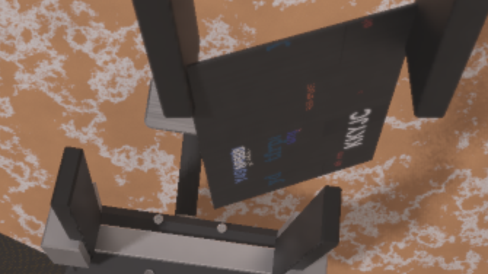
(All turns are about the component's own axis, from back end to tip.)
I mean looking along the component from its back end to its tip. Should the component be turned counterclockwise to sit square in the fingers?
no
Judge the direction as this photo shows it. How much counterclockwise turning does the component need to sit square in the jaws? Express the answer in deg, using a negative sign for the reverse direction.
-18
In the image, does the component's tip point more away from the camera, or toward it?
away
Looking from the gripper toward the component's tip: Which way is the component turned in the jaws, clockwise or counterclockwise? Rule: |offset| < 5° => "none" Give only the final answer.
counterclockwise
